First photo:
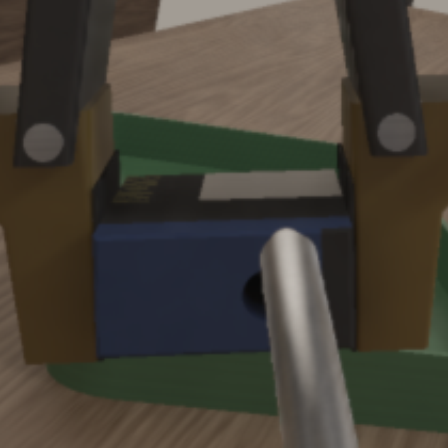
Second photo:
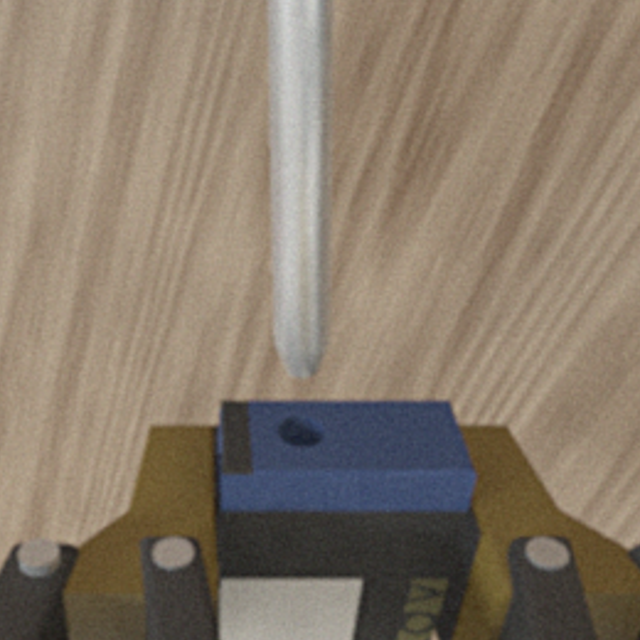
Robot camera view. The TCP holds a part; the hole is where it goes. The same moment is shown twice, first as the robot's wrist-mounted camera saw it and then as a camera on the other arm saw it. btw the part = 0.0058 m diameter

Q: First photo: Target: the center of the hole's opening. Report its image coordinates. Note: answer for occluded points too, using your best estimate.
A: (268,295)

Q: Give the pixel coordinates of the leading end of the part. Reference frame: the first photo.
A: (285,242)

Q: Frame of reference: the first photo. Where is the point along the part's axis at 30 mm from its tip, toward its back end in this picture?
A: (314,413)

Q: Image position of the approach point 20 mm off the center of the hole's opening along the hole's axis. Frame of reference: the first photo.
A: (268,350)

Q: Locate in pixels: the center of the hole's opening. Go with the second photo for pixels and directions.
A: (301,431)

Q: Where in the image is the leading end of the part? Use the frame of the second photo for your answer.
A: (302,371)

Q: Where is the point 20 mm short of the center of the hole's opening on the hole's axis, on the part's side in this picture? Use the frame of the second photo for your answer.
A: (314,292)

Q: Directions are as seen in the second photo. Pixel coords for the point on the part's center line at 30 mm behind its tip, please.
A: (301,61)

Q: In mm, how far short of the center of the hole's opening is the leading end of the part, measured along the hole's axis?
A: 17 mm

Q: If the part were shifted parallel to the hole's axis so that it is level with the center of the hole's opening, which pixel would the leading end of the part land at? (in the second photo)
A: (291,487)

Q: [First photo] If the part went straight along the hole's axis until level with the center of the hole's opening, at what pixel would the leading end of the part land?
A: (283,208)

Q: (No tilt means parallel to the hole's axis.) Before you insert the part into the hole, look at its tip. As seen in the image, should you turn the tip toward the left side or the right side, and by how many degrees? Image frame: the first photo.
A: The right side, 4 degrees

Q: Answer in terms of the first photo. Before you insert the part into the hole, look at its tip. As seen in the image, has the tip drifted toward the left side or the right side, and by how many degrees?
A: The left side, 4 degrees

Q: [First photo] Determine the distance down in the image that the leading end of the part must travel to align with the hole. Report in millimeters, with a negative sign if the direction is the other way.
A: 10

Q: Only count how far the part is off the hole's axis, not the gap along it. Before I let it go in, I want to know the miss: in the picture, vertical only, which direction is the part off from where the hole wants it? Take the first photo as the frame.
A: Up

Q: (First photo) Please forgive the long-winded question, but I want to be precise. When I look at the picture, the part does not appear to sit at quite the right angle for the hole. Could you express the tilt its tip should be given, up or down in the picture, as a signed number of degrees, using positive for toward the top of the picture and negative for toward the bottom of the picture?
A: -14°

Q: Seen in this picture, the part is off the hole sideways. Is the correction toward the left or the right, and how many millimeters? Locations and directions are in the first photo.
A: Toward the left, 2 mm

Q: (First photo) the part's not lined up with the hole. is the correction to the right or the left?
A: to the left
